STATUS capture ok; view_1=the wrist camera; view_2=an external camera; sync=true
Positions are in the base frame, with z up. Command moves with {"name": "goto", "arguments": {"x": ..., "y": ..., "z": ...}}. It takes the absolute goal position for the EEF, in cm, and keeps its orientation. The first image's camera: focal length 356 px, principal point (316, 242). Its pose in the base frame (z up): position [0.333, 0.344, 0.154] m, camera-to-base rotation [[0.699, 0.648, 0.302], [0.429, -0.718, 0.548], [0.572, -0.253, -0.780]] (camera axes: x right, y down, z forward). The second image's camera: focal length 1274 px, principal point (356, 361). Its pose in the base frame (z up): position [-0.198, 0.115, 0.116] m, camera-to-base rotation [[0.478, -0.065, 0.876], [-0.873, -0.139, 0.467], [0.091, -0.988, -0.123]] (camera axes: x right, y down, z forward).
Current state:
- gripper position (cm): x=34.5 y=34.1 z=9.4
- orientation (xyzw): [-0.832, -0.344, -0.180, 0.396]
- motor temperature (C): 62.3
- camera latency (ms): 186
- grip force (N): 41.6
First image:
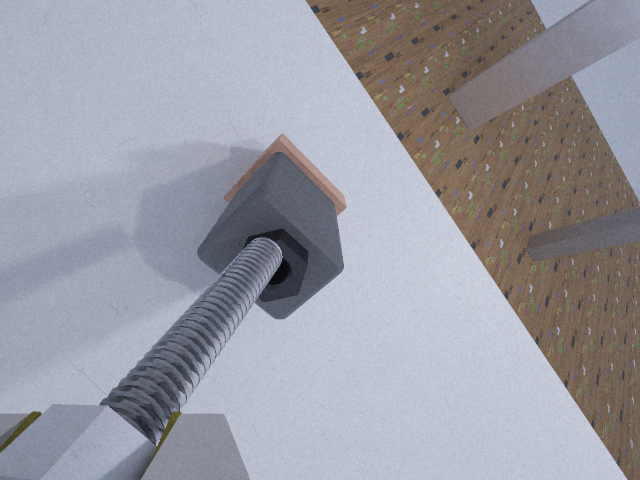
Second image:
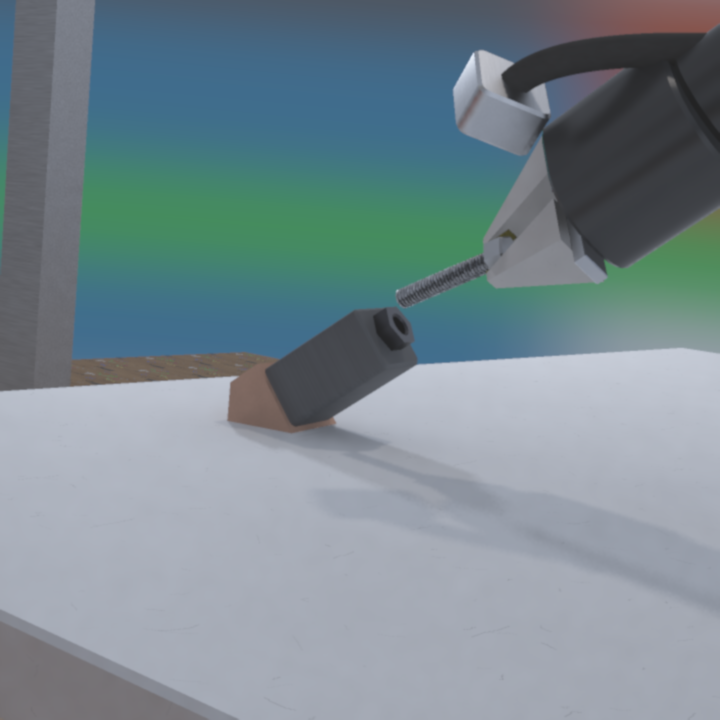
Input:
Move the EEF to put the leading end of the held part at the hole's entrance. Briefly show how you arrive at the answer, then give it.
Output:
Now at x=34.5 y=34.1 z=9.4
Move by x=0.8 y=0.3 z=-1.3
x: 34.5 + 0.8 = 35.3
y: 34.1 + 0.3 = 34.4
z: 9.4 - 1.3 = 8.1
=> {"name": "goto", "arguments": {"x": 35.3, "y": 34.4, "z": 8.1}}
